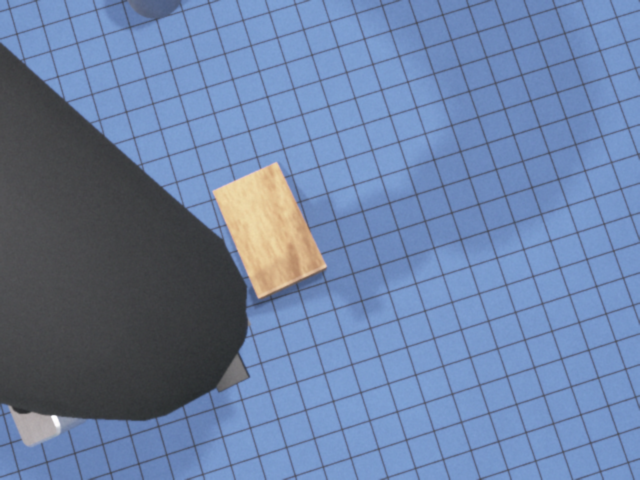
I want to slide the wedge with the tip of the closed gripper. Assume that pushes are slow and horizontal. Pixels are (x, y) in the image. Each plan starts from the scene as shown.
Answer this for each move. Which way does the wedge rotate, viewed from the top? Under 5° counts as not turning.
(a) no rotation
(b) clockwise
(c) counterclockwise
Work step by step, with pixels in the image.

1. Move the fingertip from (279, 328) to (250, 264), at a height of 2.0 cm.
Center of mass: (275, 243)
Looking along the push, its line passes 2.2 cm left of the center of mass.
Pushing on the left turns it clockwise.
Answer: b

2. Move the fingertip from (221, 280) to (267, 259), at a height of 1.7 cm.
Center of mass: (275, 243)
Looking along the push, its line passes 0.9 cm right of the center of mass.
Pushing on the right turns it counterclockwise.
Answer: c

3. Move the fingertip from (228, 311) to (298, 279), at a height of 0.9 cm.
Center of mass: (275, 243)
Looking along the push, its line passes 3.0 cm right of the center of mass.
Pushing on the right turns it counterclockwise.
Answer: c

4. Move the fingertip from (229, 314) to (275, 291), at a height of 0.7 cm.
Center of mass: (275, 243)
Looking along the push, its line passes 3.1 cm right of the center of mass.
Pushing on the right turns it counterclockwise.
Answer: c

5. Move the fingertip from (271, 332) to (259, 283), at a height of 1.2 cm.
Center of mass: (275, 243)
Looking along the push, its line passes 1.8 cm left of the center of mass.
Pushing on the left turns it clockwise.
Answer: b
